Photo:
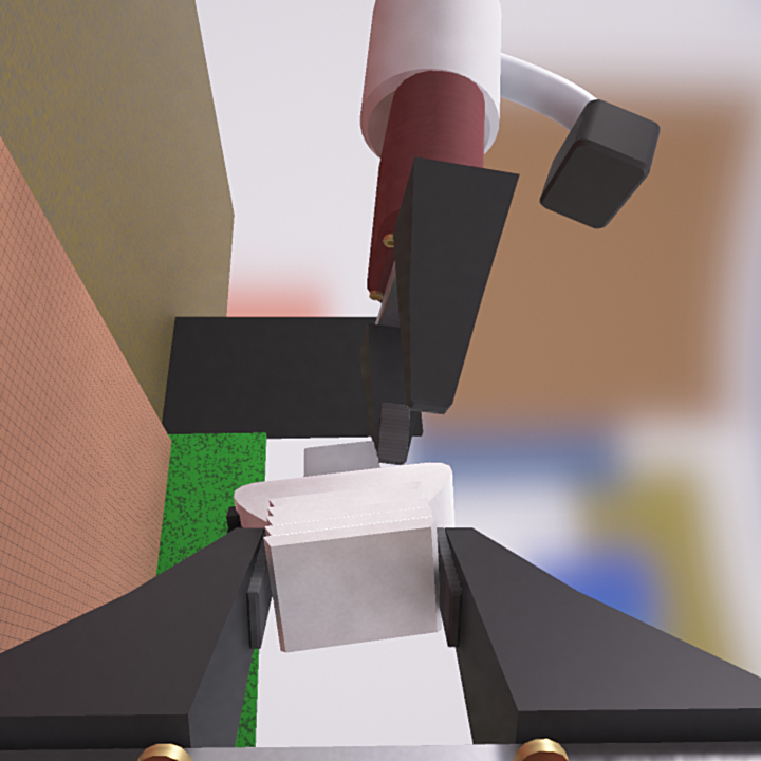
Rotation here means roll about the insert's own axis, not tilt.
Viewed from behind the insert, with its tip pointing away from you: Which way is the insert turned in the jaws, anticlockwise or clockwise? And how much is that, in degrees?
anticlockwise, 5°

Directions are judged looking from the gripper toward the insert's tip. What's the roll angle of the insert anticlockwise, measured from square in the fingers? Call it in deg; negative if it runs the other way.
+5

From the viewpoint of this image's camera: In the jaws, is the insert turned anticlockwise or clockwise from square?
anticlockwise

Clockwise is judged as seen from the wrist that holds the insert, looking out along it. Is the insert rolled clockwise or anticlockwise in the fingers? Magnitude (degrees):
anticlockwise, 5°
